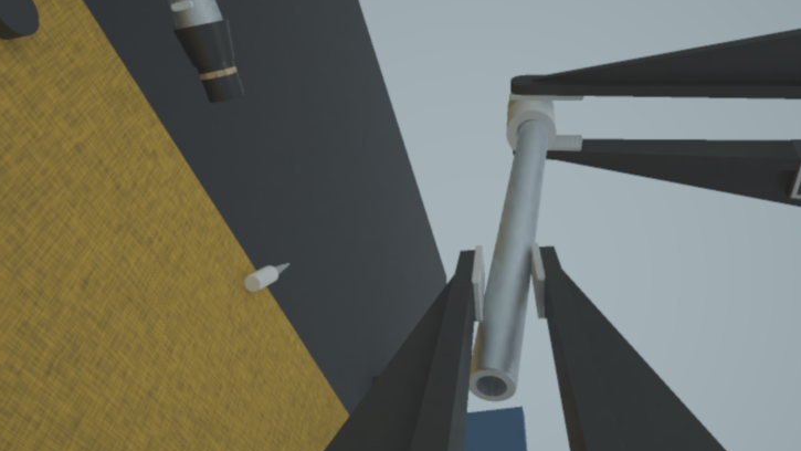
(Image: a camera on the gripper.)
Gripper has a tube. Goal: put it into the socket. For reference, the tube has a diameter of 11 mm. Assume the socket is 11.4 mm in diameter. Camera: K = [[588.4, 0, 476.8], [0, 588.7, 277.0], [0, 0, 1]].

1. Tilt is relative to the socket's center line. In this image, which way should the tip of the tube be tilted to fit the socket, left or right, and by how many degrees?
Left, 5.1 degrees
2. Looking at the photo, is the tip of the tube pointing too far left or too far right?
It's pointing too far right.
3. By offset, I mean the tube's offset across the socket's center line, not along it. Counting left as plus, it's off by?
-0.9 mm
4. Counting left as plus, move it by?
0.9 mm
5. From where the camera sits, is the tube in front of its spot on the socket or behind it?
in front
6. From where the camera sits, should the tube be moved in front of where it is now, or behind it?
behind
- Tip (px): (533, 134)
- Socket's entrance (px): (531, 133)
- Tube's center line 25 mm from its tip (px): (528, 167)
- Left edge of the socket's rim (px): (516, 134)
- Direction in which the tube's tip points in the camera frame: [0.15, -0.63, 0.76]
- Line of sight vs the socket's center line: 25.8°
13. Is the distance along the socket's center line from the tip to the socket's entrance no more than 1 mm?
No
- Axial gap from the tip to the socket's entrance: 4.1 mm
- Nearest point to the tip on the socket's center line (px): (531, 138)
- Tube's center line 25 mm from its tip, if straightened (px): (534, 167)
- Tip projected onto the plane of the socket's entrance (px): (533, 129)
